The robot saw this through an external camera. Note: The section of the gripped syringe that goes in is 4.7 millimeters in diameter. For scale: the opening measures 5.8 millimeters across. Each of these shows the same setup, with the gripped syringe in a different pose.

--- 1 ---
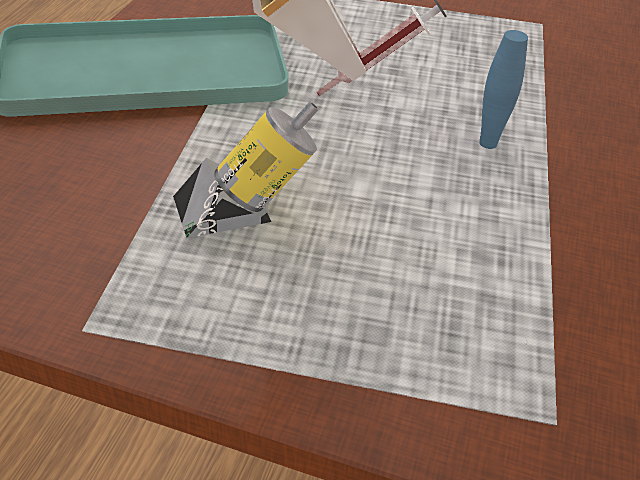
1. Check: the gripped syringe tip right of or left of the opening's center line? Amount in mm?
3.4 mm left

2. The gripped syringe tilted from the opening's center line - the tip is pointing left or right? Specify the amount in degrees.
13° left

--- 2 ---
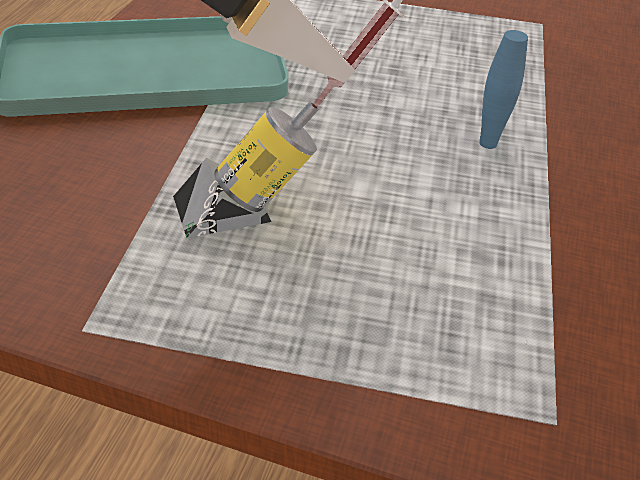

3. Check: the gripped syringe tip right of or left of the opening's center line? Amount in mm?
0.5 mm right

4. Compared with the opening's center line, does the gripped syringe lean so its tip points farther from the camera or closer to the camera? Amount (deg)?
3° closer

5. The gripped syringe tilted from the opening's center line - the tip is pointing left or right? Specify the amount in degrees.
4° right

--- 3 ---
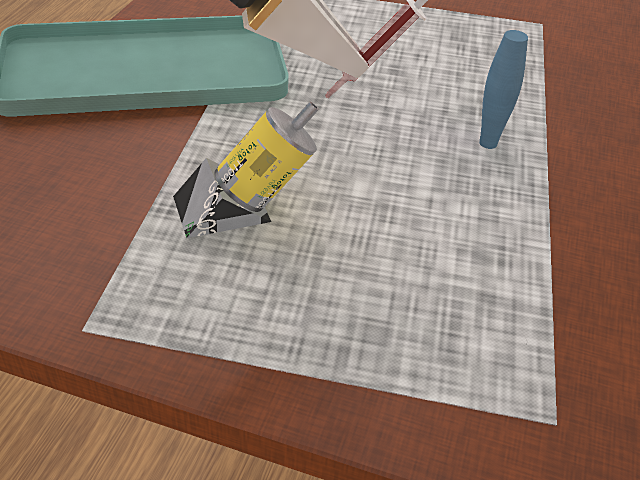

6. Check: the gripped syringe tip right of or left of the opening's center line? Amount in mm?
2.4 mm right

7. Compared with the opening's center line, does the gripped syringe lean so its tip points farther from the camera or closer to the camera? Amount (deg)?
5° farther

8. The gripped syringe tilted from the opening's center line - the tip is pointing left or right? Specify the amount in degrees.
3° left

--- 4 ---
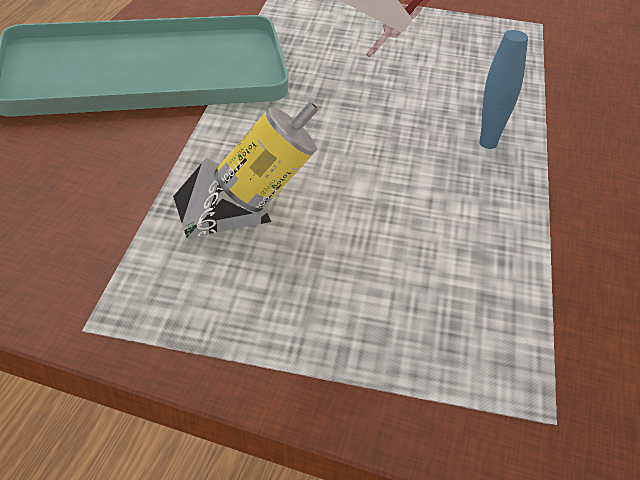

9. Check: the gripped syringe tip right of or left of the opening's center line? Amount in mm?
4.6 mm right

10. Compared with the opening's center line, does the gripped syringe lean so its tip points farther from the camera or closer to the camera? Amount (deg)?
0°

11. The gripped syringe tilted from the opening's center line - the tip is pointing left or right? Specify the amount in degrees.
0°

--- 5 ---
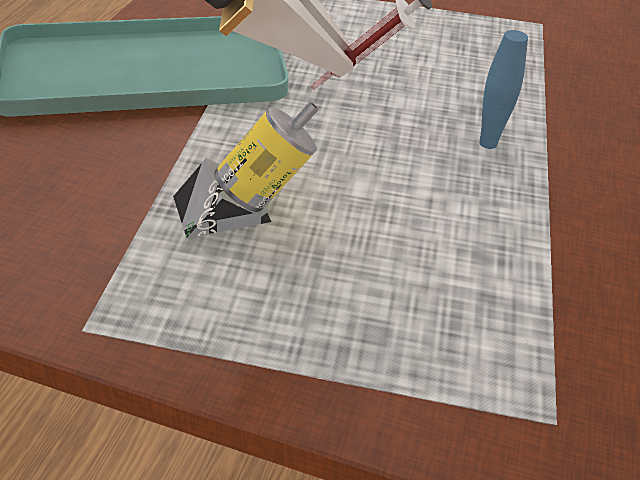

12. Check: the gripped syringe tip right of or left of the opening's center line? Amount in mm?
9.2 mm left

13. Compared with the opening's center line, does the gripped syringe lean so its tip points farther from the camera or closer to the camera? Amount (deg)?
17° farther

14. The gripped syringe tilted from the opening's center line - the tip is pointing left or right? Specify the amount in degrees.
9° left

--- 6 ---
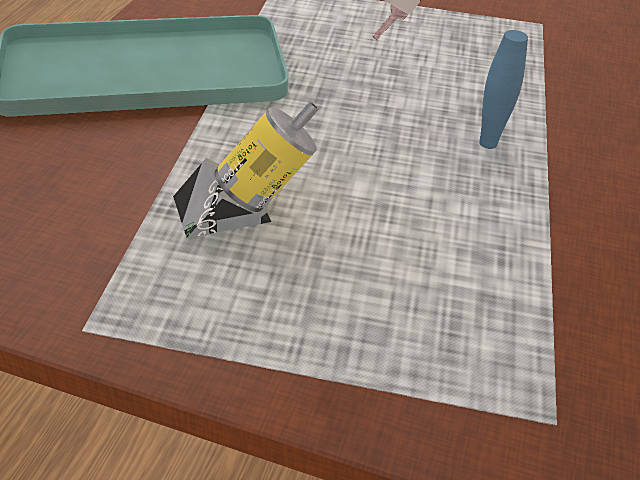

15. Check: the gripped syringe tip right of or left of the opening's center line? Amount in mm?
0.0 mm

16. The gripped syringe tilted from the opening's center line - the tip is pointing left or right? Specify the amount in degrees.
0°

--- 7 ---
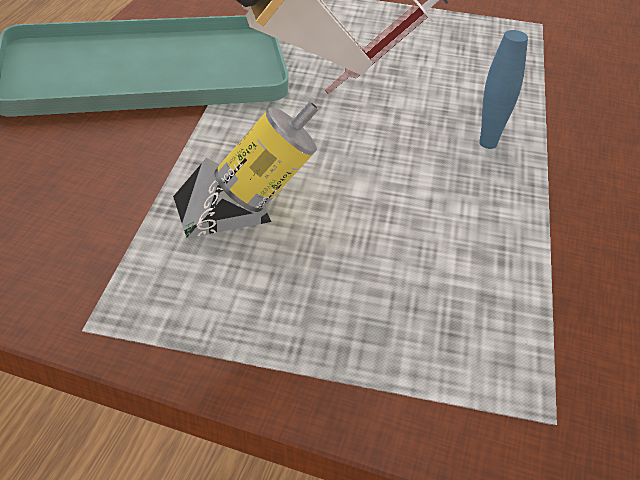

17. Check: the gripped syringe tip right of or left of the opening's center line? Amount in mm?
0.2 mm right

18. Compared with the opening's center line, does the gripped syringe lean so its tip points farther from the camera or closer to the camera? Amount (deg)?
4° closer

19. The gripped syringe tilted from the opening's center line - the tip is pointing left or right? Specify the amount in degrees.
7° left

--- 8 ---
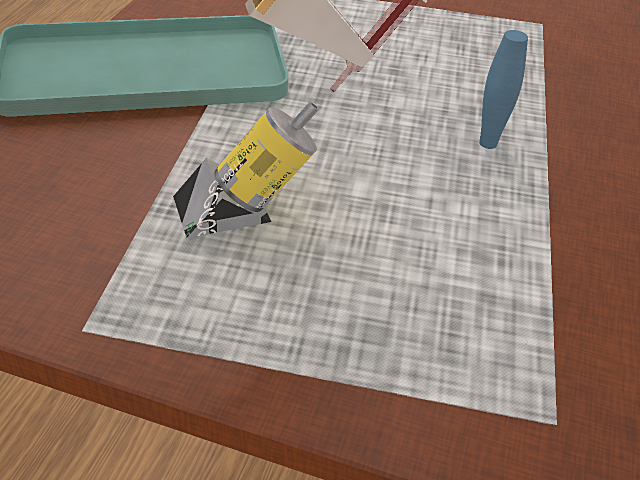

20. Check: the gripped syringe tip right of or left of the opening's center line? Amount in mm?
2.2 mm right

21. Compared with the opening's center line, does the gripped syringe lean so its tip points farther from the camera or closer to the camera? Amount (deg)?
0°

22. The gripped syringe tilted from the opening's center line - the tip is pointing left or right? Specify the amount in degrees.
2° right
